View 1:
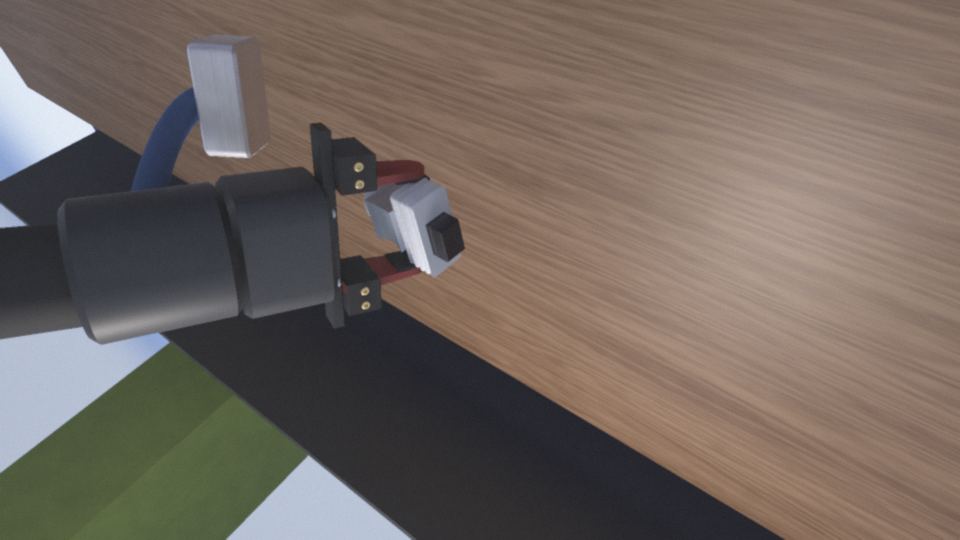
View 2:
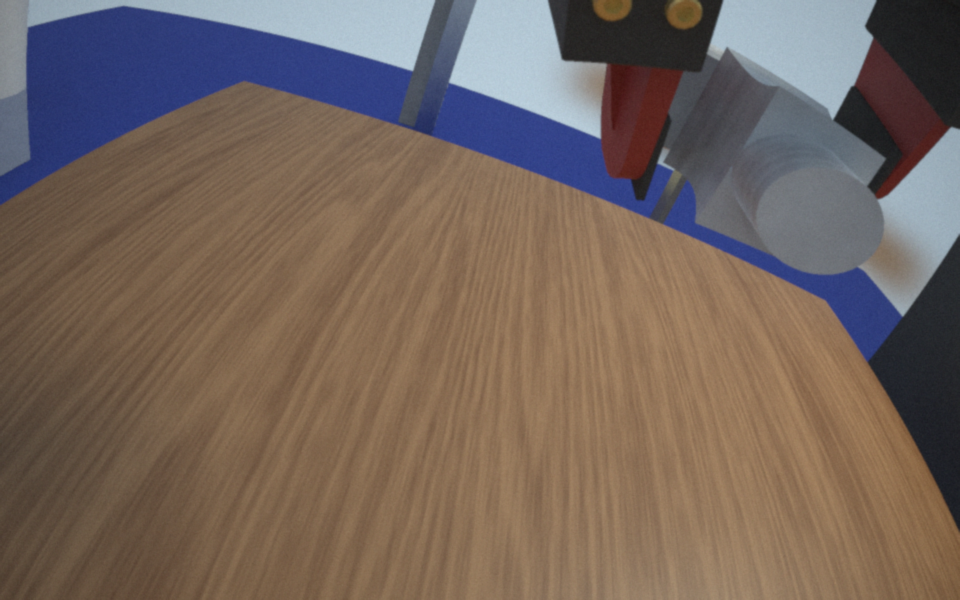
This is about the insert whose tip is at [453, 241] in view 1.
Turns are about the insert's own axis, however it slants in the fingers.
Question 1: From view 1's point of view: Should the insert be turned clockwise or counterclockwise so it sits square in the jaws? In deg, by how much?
18° clockwise
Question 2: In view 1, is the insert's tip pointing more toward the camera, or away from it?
Toward
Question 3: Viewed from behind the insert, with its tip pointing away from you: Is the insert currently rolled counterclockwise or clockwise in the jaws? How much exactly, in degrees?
18° clockwise
